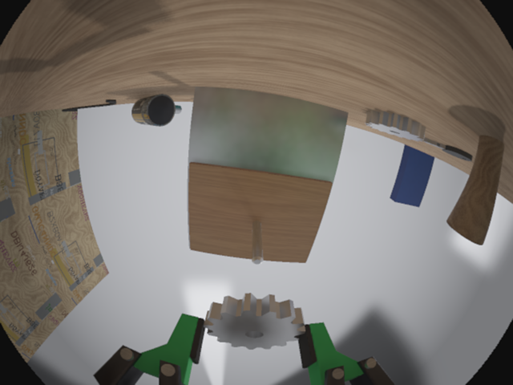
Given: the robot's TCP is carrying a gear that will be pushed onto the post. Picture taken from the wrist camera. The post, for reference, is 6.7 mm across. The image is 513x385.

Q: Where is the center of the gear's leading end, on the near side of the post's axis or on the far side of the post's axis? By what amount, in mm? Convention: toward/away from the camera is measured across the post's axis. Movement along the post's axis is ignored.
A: 0.7 mm to the far side
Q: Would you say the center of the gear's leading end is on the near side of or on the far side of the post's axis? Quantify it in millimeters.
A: 0.7 mm to the far side
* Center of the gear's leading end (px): (254, 319)
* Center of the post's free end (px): (257, 262)
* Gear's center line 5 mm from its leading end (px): (254, 329)
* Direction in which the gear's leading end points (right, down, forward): [0.03, -0.31, 0.95]
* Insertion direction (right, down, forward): [0.00, -0.33, 0.94]
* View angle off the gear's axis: 61°
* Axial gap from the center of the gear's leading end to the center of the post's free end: 37.3 mm
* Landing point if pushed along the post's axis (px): (254, 262)
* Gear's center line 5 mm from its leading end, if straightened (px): (254, 329)
